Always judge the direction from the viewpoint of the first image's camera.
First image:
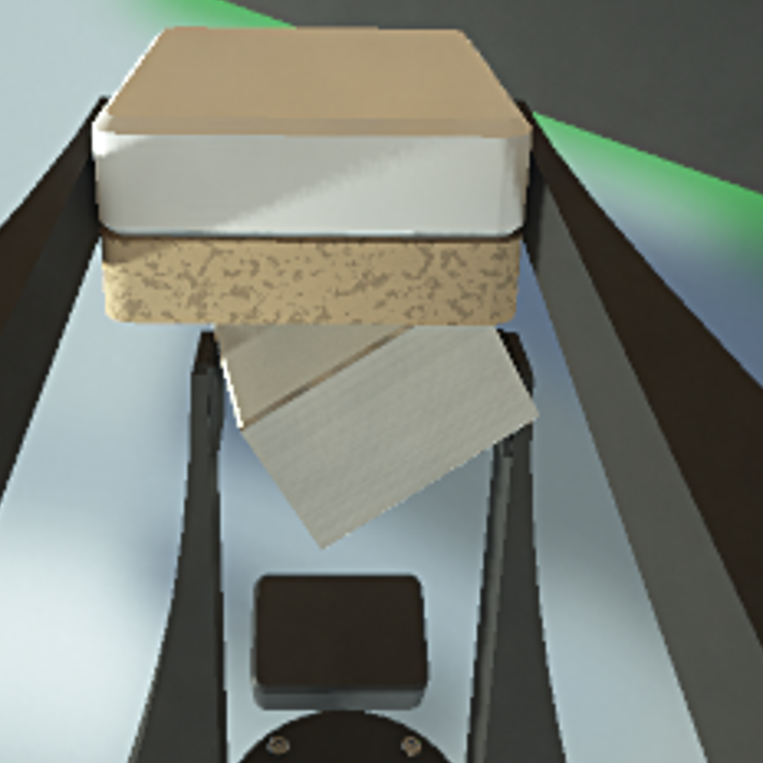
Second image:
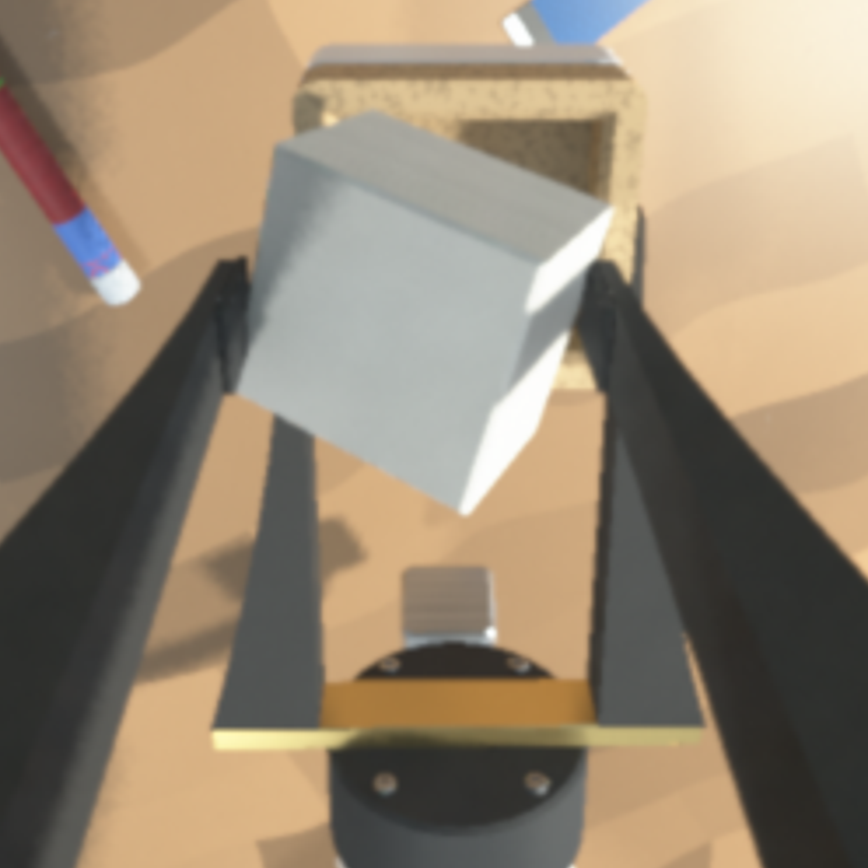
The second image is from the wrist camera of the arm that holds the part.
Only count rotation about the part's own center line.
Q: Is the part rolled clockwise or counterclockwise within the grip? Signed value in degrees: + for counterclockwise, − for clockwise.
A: 15

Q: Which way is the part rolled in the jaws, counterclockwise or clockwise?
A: counterclockwise
